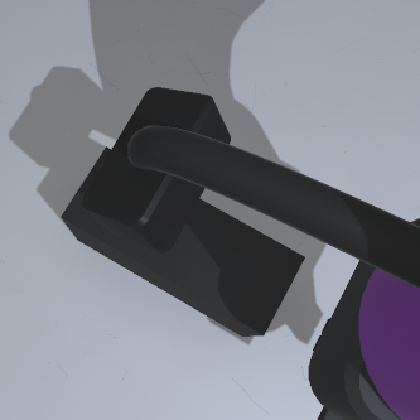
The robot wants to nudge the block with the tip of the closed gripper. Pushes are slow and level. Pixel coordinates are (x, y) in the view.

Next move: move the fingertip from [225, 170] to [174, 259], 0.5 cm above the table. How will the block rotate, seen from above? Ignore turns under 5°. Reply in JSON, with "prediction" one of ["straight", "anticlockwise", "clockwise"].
{"prediction": "straight"}
